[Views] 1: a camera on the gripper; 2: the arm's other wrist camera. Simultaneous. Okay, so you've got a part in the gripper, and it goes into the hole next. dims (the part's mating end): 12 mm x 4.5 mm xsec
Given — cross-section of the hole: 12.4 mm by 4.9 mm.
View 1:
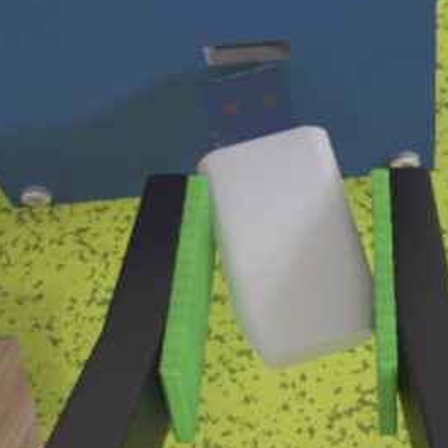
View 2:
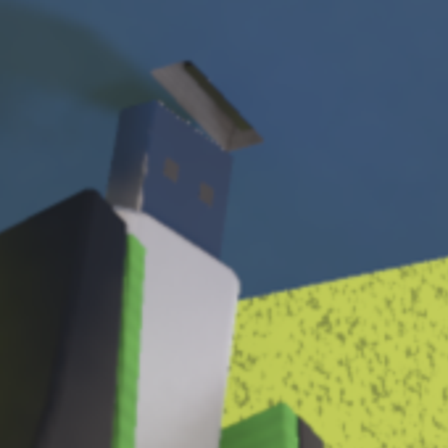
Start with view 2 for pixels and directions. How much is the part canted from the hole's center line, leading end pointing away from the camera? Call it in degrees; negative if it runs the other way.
-9
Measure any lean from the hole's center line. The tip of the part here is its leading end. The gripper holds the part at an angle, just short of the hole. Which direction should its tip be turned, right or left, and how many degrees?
Right, 9 degrees
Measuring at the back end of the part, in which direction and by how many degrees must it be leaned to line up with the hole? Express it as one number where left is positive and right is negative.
+9°
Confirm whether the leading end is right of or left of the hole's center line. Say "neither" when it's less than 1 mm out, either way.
Left
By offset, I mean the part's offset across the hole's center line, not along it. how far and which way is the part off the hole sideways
1.9 mm left
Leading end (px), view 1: [241, 80]
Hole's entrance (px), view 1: [248, 52]
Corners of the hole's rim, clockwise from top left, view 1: [203, 47], [288, 39], [292, 58], [208, 65]
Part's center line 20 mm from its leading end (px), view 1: [276, 198]
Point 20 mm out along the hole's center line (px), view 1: [251, 174]
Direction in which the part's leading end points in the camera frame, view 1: [-0.31, -0.81, 0.50]
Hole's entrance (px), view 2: [208, 107]
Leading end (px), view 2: [178, 132]
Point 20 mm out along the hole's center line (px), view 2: [150, 277]
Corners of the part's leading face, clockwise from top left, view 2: [118, 108], [156, 98], [235, 155], [198, 164]
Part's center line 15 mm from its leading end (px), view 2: [155, 279]
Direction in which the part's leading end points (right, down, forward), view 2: [0.09, -0.88, 0.46]
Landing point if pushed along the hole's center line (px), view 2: [188, 102]
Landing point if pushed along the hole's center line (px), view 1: [241, 59]
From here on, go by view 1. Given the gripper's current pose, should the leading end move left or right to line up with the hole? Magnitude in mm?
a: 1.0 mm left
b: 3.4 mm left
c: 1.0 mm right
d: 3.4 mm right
c
